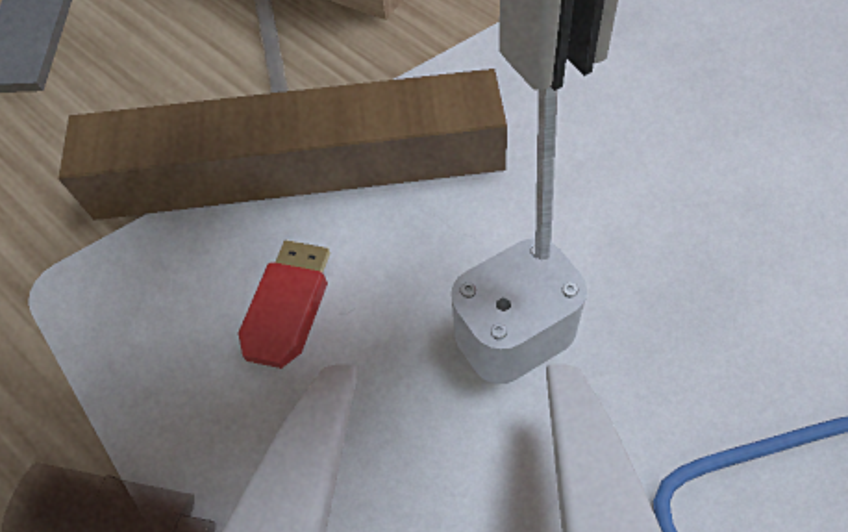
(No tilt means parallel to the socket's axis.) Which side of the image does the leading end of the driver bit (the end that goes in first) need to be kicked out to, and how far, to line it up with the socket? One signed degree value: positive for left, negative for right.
4°
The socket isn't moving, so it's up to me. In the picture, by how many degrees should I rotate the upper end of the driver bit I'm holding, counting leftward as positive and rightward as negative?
-4°
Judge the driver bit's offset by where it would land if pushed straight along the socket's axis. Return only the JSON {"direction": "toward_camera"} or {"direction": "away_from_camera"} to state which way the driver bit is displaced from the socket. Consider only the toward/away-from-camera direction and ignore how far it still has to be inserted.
{"direction": "away_from_camera"}
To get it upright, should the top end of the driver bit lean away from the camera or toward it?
toward
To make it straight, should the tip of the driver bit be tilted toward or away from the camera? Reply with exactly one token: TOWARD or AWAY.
AWAY
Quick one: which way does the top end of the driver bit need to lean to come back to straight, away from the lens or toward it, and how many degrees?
Toward the lens, 12°
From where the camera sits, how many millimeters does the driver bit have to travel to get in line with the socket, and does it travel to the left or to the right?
8.5 mm, to the left
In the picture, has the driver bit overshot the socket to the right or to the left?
It has overshot to the right.
